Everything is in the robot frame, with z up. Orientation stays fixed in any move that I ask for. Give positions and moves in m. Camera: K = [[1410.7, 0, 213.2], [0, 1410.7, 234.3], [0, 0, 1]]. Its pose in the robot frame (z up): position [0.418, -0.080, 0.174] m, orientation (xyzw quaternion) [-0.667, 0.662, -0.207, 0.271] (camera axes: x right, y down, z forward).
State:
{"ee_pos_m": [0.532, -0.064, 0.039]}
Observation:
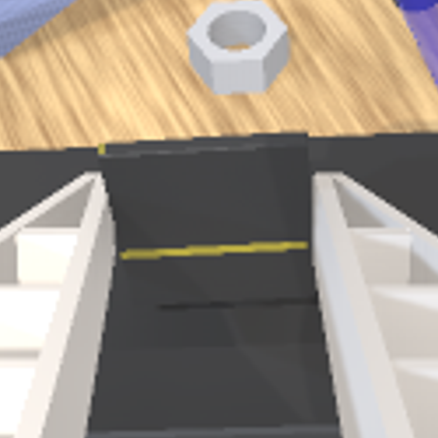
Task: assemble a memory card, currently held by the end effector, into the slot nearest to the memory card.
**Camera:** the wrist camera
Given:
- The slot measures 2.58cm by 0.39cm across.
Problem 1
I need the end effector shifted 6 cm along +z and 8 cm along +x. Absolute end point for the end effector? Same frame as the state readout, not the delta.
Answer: [0.612, -0.064, 0.099]
